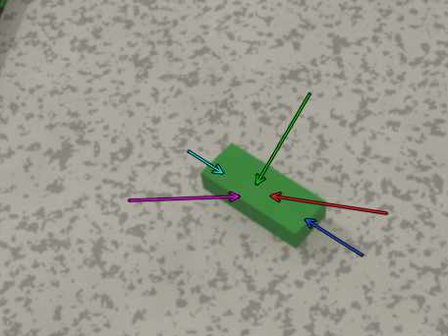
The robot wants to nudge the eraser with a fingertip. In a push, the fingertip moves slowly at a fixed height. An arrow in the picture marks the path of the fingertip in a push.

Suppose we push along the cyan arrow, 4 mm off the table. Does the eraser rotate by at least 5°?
No.

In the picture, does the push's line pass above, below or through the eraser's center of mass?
Through it

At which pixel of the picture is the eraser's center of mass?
(263, 194)

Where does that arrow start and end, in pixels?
From (188, 151) to (222, 172)
